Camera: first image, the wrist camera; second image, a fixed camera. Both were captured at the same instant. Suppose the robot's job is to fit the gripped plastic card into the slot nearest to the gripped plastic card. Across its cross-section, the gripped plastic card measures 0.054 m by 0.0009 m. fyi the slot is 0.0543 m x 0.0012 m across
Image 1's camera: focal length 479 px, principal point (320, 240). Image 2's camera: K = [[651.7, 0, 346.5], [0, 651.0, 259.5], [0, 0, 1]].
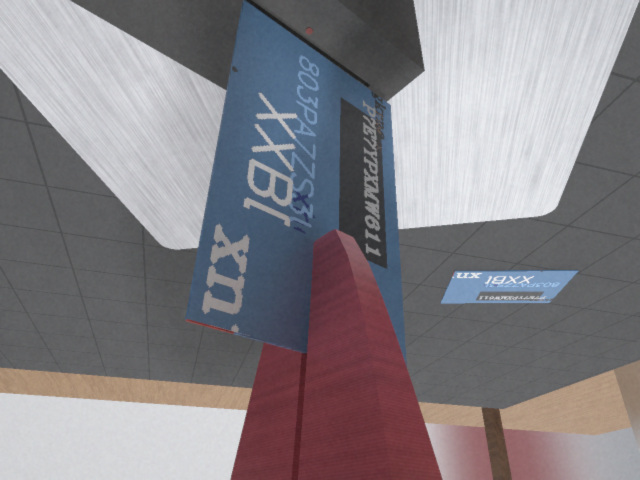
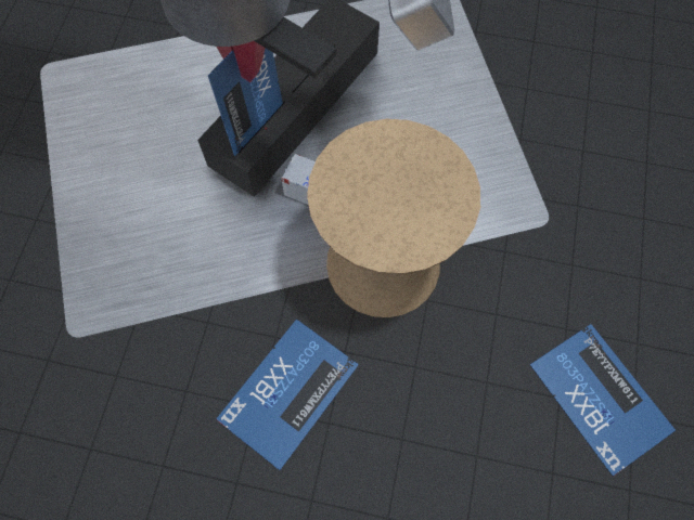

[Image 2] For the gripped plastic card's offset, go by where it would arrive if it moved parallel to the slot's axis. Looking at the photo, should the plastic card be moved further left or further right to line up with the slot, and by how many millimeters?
Further right, 2.8 mm

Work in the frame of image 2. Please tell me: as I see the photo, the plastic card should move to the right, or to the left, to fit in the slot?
To the right

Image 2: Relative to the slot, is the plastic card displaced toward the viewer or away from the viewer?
Toward the viewer

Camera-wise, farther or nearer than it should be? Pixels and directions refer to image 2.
Nearer
